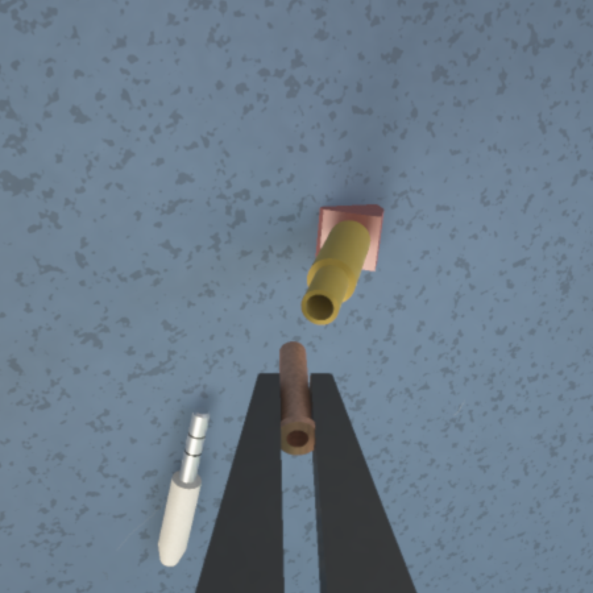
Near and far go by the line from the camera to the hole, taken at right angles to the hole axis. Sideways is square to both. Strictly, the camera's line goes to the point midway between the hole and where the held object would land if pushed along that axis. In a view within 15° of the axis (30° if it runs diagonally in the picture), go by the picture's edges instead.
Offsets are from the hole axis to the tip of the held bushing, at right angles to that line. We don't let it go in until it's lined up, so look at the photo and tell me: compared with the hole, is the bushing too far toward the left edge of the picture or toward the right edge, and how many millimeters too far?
Toward the left edge, 2 mm
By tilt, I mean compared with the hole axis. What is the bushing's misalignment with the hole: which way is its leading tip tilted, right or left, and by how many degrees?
Left, 15 degrees
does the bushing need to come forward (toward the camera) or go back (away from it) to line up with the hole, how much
forward, 9 mm
